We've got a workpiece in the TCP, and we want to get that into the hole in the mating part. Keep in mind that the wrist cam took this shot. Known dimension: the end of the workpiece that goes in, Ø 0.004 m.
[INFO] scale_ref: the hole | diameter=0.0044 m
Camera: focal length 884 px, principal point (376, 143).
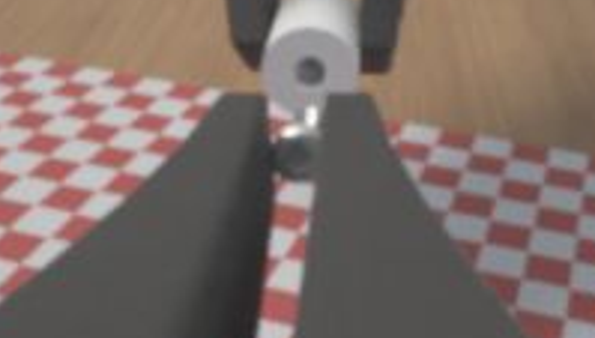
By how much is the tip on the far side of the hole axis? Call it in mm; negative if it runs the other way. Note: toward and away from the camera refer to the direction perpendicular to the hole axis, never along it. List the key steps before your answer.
Tip at (308, 121), hole at (309, 73)
Gap along the axis ≈ 9.2 mm
Pushed straight in, it lands at (313, 95)
Its miss has a component of 20.7 px further from the camera
Scale that way ≈ 6.83 px/mm
Offset = 20.7 / 6.83 = 3.0 mm
Answer: 3.0
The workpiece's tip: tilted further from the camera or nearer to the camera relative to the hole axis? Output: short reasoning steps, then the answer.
If it were straight, the workpiece would be seen about 23° from end-on
It's seen about 13° from end-on
Its tail end leans 23 - 13 = 10° nearer to the camera, so its tip points further from the camera
Answer: Further
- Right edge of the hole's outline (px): (325, 76)
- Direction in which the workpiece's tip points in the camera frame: [-0.01, -0.23, 0.97]
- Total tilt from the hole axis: 11°
